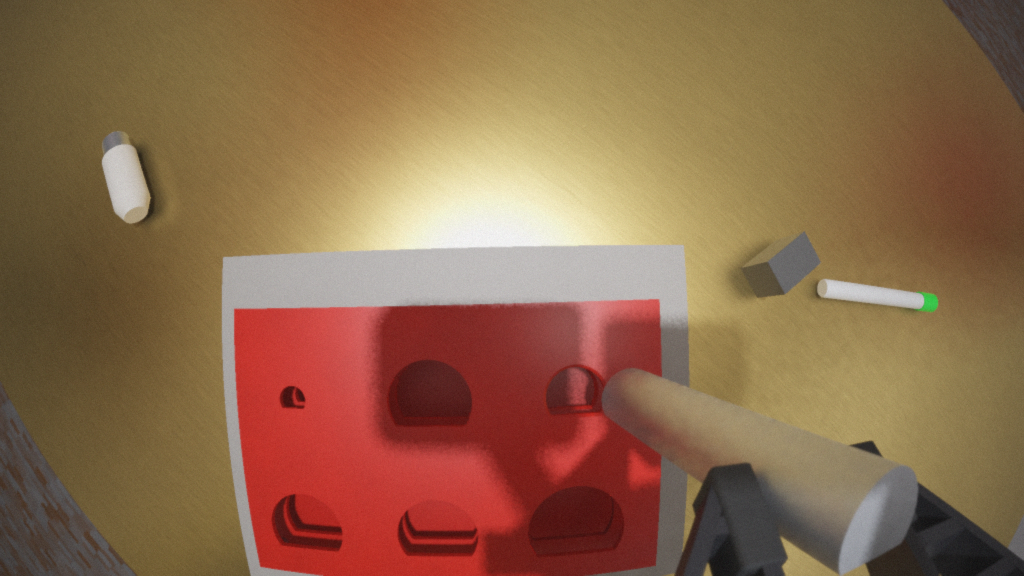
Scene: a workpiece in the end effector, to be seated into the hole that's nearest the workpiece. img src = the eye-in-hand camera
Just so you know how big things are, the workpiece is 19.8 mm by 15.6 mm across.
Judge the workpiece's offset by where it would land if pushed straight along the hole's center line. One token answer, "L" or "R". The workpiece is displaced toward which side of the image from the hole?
R

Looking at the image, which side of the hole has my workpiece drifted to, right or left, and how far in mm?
Right, 16.6 mm

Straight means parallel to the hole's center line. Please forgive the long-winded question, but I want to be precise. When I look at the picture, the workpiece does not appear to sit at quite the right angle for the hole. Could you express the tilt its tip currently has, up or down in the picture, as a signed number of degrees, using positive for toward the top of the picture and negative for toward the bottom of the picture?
+4.4°

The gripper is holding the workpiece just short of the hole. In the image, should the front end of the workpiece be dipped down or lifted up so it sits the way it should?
down

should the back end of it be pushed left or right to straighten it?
left

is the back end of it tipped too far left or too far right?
right

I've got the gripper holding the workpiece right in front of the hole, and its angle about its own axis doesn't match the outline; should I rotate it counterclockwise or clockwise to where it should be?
Rotate it 1.7° counterclockwise.

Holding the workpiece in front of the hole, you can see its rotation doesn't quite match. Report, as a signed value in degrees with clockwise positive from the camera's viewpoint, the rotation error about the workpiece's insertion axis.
+1.7 degrees

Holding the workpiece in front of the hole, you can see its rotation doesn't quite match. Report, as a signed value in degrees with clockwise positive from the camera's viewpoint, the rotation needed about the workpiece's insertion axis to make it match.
-1.7 degrees
